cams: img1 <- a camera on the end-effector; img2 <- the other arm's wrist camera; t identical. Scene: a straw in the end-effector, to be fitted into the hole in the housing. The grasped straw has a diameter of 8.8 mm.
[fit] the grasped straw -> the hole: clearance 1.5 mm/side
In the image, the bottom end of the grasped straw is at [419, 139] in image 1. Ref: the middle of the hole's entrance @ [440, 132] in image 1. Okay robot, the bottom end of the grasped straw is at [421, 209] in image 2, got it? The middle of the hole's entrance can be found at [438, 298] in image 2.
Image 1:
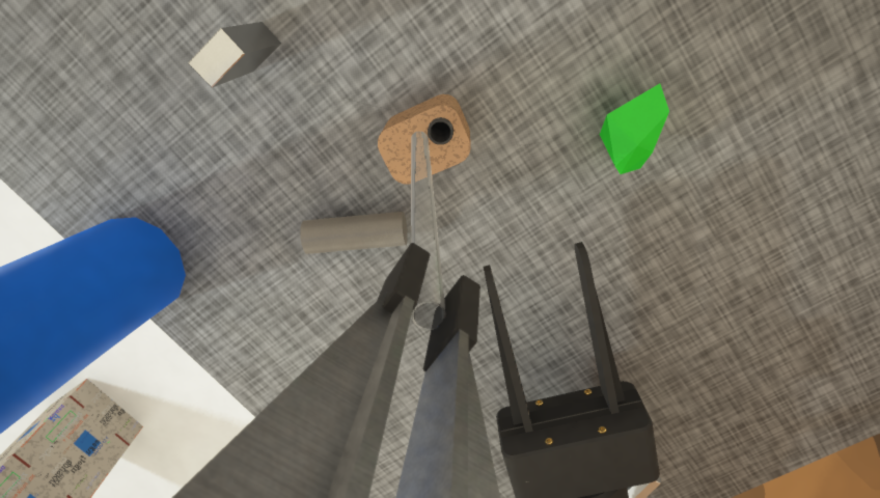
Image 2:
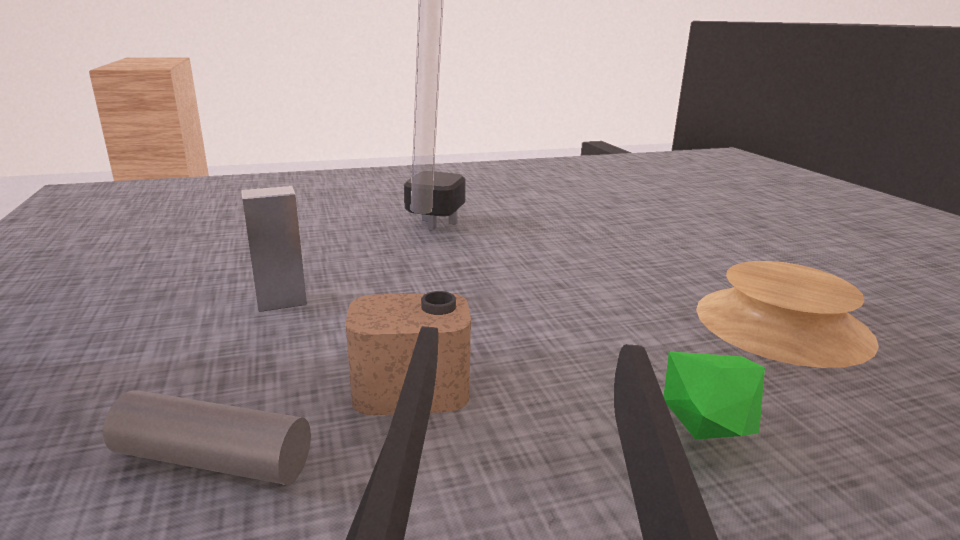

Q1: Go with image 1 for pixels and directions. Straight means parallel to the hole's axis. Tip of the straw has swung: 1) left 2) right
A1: 1
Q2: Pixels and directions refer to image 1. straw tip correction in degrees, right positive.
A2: 5
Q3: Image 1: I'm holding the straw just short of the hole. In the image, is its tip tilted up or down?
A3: Up
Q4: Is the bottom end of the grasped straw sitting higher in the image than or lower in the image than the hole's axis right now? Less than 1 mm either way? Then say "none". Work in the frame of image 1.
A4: higher
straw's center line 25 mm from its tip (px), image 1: [420, 154]
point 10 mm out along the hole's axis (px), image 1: [439, 136]
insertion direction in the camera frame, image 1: [0.04, -0.41, 0.91]
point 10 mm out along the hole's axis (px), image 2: [438, 276]
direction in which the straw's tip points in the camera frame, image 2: [-0.08, 0.88, 0.46]
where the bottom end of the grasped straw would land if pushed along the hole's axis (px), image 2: [422, 290]
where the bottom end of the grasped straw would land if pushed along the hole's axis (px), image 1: [424, 124]
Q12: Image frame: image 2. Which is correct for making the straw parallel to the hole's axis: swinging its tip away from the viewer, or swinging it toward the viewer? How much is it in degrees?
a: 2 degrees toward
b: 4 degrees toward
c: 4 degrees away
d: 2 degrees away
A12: b
